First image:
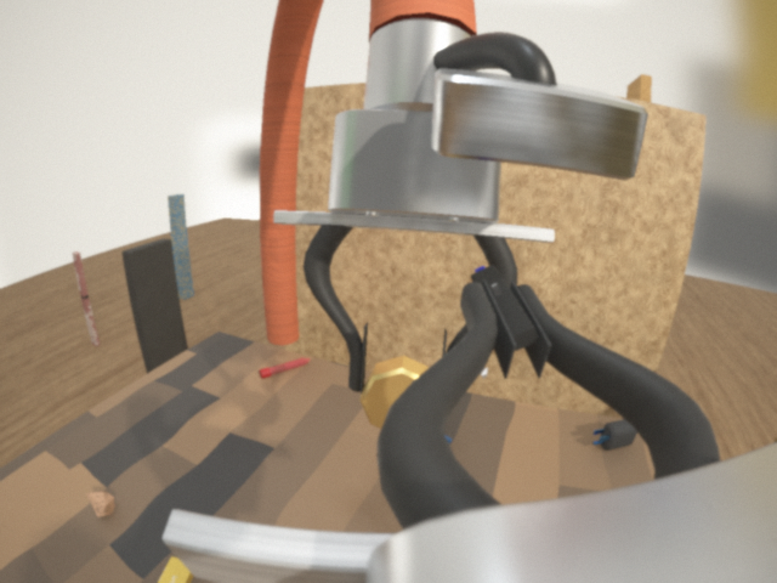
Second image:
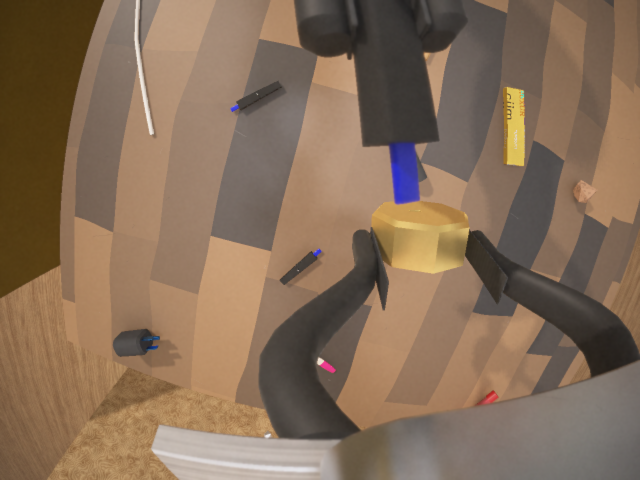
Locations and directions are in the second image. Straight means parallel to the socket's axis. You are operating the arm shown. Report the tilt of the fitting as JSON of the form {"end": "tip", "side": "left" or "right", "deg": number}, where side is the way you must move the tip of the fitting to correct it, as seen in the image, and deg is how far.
{"end": "tip", "side": "left", "deg": 9}
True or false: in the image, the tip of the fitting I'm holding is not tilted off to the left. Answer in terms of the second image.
True
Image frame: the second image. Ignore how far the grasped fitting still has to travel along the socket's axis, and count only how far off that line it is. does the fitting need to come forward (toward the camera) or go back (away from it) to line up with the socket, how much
back, 74.8 mm
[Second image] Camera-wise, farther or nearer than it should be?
Nearer
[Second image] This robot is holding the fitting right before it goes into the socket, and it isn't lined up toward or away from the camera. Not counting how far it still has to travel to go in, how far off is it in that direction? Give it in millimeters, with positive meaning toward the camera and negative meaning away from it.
+74.8 mm
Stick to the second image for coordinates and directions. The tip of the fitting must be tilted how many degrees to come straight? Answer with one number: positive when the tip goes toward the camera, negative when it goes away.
-7°
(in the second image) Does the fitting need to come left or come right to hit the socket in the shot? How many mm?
Right, 1.6 mm
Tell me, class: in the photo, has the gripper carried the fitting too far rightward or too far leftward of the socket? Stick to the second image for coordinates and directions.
It has carried it too far leftward.
